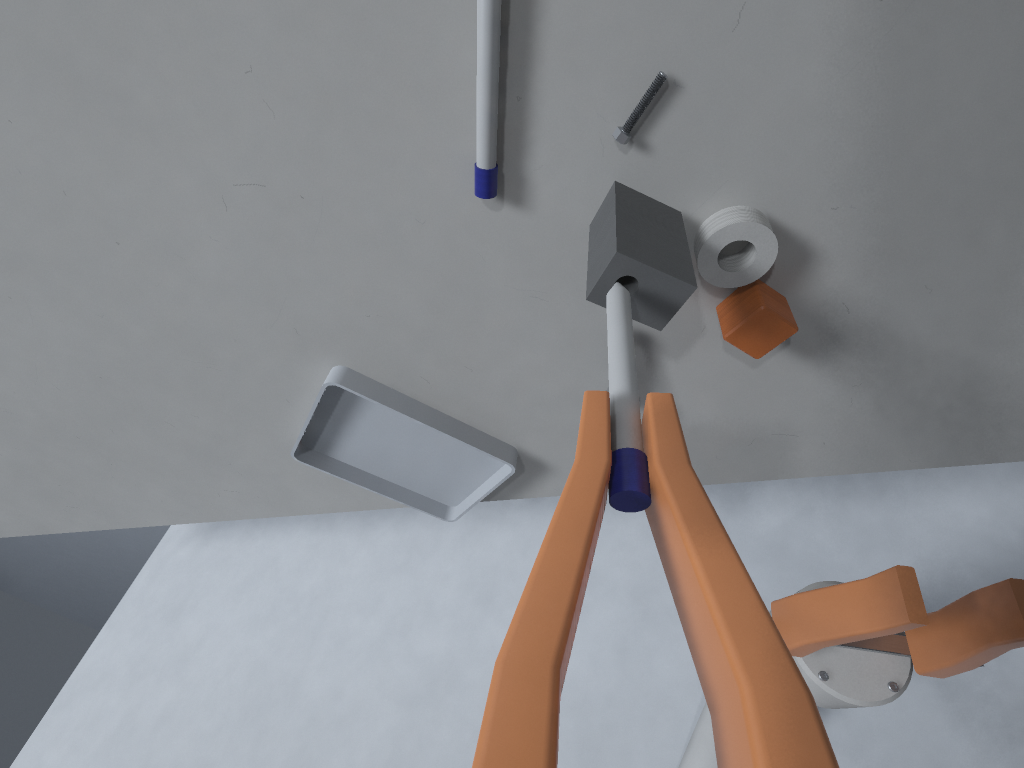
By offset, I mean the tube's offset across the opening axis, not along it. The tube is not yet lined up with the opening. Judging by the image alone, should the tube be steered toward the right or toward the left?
Toward the right

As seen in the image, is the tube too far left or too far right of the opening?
Too far left

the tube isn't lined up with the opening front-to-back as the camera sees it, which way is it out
forward, toward the camera

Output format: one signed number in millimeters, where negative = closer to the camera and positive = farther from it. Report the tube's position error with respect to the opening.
-2
